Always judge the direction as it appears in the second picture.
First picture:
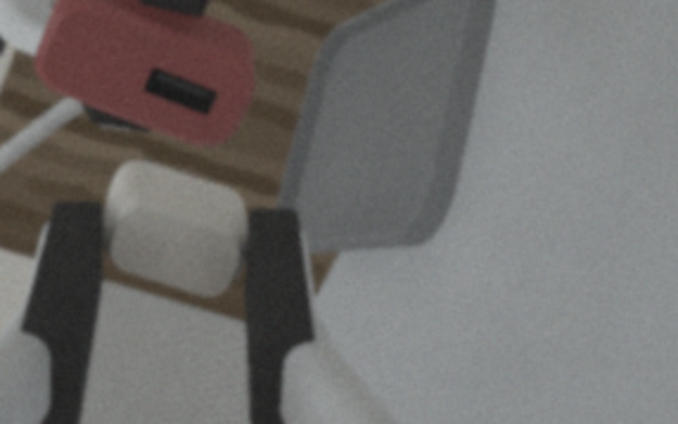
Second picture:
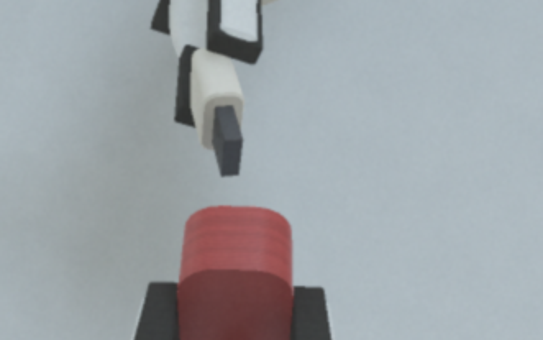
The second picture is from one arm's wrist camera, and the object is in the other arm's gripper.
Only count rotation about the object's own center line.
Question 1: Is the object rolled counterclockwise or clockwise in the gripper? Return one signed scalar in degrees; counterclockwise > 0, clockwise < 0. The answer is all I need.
17
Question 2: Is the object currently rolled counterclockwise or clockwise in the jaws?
counterclockwise
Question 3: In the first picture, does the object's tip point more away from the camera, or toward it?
away
